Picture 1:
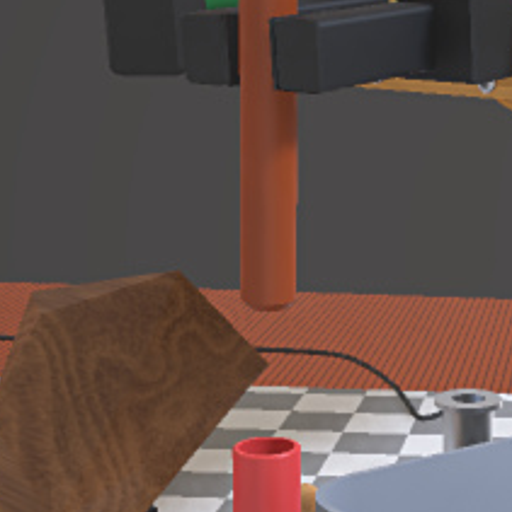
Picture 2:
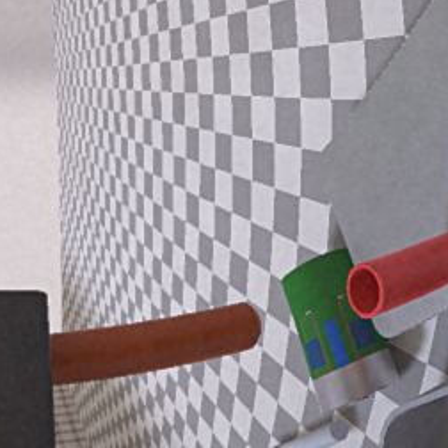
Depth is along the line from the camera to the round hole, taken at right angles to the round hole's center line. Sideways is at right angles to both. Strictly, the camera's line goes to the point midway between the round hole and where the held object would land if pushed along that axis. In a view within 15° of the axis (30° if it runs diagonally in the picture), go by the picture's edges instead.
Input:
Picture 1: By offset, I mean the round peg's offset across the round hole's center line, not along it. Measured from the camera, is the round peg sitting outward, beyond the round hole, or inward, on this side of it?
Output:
Inward

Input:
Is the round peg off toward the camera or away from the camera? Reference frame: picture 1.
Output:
toward the camera

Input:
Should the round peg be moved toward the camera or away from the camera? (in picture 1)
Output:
away from the camera
